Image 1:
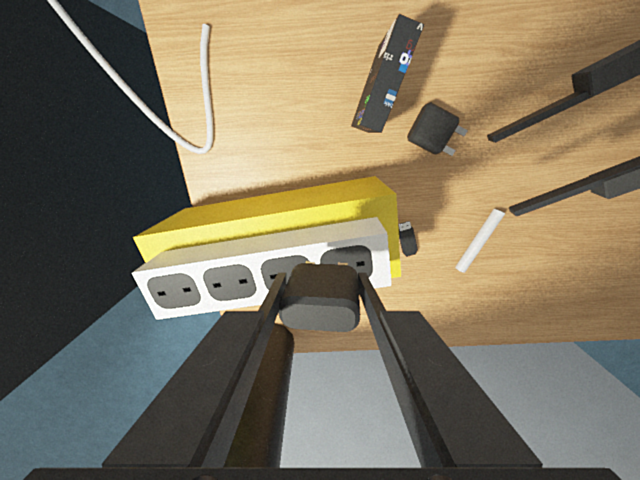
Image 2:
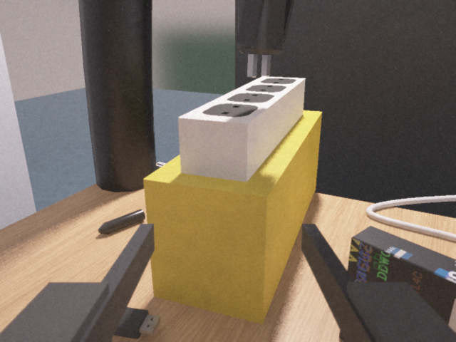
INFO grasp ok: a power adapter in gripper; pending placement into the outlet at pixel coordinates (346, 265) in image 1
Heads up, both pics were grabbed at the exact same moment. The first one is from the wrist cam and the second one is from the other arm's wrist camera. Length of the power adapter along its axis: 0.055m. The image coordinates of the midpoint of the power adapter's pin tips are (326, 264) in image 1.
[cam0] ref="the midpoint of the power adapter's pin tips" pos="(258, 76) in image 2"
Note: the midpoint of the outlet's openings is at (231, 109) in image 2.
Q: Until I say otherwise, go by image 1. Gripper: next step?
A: Swing the power adapter's rear end 5° right, pivoting on its tip. Turn it 10° counterclockwise, as seen from its rear end. Move the power adapter 15 mm right and 15 mm farther from the camera. Then push it straight in.
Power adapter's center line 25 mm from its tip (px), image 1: (323, 284)
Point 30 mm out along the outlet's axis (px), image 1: (350, 287)
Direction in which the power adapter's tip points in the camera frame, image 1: [0.09, -0.39, 0.92]
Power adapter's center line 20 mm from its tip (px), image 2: (260, 46)
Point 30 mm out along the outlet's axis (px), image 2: (231, 65)
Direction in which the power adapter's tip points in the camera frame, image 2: [-0.04, 0.96, 0.28]
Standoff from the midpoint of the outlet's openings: 21 mm
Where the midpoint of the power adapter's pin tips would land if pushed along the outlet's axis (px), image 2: (258, 107)
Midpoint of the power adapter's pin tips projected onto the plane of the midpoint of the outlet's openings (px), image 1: (326, 250)
